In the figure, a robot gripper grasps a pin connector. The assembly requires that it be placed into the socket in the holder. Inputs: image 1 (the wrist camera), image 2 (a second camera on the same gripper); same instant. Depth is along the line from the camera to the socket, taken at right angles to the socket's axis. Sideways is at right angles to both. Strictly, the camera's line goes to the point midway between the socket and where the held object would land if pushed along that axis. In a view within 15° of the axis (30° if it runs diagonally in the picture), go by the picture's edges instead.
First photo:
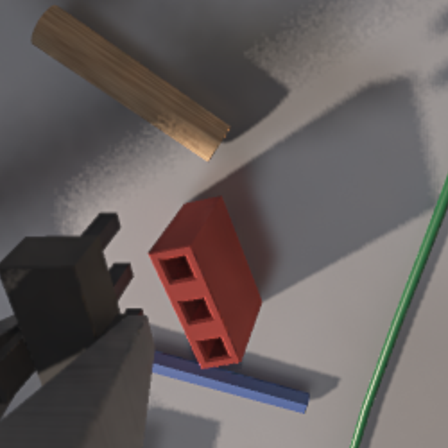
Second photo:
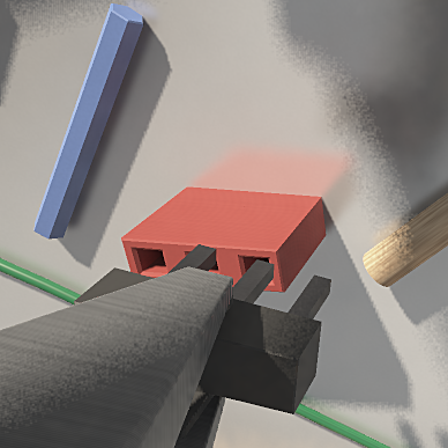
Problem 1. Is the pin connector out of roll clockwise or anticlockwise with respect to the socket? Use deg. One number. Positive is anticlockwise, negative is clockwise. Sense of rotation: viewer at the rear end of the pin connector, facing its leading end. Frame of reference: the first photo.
-11.9
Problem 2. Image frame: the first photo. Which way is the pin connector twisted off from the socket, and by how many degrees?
Clockwise, 11.9°
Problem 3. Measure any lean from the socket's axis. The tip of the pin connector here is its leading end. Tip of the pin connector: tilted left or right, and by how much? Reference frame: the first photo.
Left by 2.0°
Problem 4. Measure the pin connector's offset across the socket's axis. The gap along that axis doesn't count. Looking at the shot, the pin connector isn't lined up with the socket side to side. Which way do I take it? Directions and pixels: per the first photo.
Right
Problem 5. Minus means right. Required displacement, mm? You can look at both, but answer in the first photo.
-18.7 mm
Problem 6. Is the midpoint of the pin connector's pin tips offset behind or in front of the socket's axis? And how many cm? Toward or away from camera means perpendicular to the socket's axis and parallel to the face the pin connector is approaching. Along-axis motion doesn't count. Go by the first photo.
In front, 0.77 cm
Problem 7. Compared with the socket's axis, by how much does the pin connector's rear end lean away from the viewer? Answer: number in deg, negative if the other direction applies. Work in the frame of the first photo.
0.1
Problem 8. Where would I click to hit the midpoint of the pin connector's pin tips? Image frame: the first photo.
(124, 269)
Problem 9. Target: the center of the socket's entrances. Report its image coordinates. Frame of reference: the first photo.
(196, 311)
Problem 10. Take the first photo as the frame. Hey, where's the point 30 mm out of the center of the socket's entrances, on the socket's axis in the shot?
(159, 384)
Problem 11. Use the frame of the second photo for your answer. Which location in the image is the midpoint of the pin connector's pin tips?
(265, 269)
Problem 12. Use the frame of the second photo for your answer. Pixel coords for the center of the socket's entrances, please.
(203, 266)
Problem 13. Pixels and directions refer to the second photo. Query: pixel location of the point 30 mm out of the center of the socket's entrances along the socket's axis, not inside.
(132, 339)
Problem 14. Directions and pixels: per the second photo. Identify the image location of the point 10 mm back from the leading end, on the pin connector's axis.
(244, 293)
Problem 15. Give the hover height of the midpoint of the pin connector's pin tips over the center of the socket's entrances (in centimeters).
1.07 cm
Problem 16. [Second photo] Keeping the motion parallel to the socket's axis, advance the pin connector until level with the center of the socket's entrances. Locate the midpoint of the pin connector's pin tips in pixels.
(283, 246)
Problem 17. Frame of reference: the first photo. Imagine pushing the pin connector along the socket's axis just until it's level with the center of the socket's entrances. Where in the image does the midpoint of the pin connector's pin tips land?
(140, 248)
